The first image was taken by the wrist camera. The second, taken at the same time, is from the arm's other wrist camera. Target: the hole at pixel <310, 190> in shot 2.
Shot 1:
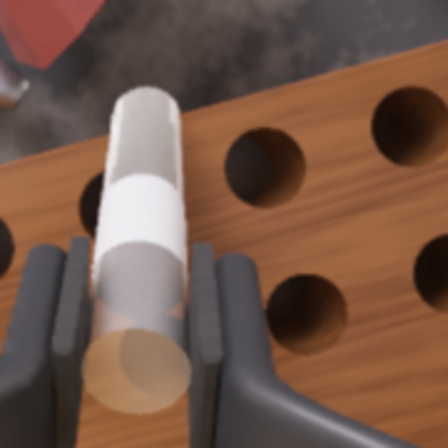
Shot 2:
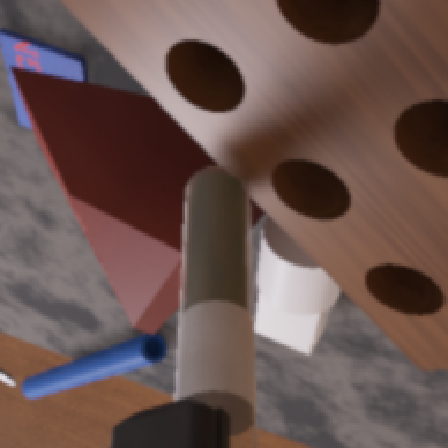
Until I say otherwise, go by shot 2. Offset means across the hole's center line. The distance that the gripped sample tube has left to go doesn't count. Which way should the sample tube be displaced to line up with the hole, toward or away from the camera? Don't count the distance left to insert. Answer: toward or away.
toward
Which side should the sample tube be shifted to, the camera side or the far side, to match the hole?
The camera side, 8.2 mm.
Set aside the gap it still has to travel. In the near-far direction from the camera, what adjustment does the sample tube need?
Move it nearer the camera.
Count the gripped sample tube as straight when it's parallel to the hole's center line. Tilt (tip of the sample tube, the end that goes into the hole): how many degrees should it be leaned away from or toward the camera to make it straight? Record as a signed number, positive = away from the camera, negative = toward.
-20°
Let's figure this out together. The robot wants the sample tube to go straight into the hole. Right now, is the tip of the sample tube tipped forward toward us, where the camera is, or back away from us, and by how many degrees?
Back away from us, 20 degrees.
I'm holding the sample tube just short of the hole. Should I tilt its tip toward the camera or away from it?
Toward the camera.
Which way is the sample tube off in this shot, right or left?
It's off to the left.
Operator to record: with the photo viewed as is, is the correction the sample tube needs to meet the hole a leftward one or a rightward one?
Rightward
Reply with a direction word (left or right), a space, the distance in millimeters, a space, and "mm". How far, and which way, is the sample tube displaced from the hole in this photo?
left 12.5 mm
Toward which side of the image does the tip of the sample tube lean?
Left
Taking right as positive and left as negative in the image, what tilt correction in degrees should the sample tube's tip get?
21°
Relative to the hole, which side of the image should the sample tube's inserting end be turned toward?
Right
